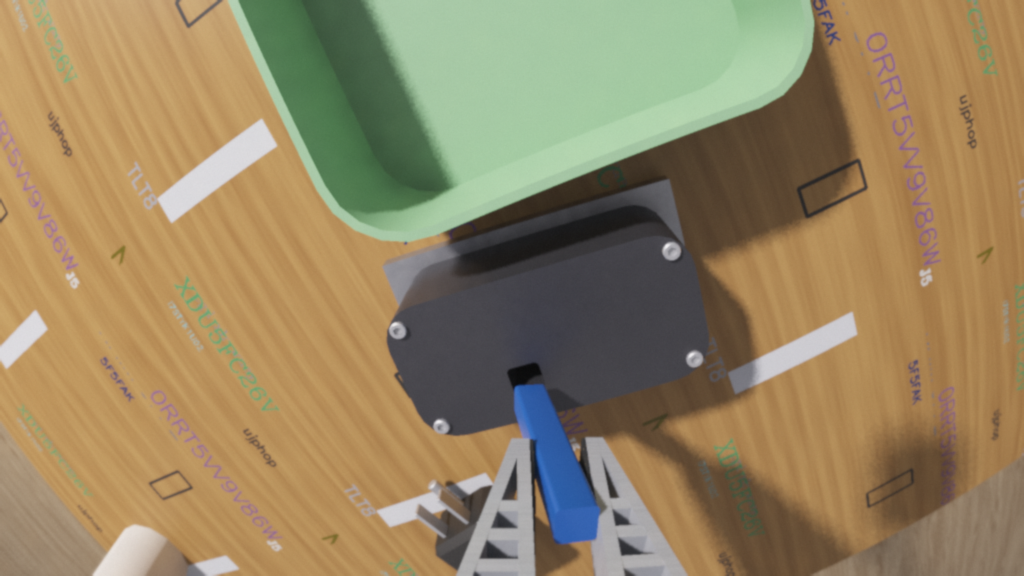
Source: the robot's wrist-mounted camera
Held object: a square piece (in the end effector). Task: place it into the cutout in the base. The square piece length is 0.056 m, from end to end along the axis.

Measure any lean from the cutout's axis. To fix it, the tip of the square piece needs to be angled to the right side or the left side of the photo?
It needs to be angled to the right side.

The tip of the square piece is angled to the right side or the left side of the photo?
It is angled to the left side.

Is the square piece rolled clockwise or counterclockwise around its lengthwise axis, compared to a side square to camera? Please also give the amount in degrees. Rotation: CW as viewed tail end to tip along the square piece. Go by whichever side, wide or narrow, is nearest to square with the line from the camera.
19 deg clockwise

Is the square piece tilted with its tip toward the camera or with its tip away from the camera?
It's tilted 7° with its tip away from the camera.

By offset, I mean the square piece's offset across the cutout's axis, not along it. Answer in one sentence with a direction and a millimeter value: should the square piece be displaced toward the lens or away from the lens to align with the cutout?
It should be displaced 3 mm toward the lens.

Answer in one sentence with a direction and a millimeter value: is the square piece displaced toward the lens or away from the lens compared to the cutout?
It is displaced 3 mm away from the lens.

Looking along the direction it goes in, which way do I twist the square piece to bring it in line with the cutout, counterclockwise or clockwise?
Twist it 18° counterclockwise.

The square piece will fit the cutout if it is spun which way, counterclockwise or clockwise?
counterclockwise

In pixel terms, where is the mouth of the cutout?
(526, 379)

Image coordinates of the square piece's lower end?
(530, 399)

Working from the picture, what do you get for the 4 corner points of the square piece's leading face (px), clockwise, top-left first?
(514, 385), (545, 384), (545, 411), (514, 413)

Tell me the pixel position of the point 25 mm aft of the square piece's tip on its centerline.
(546, 444)

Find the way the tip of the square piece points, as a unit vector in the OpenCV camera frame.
[-0.13, -0.27, 0.95]

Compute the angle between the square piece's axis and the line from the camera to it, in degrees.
28

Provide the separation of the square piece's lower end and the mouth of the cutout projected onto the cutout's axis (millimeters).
6

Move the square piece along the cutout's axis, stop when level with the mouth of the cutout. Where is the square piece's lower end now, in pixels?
(530, 387)

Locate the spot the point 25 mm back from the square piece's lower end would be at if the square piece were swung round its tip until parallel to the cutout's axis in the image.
(529, 454)

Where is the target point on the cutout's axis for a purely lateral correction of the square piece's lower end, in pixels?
(526, 390)
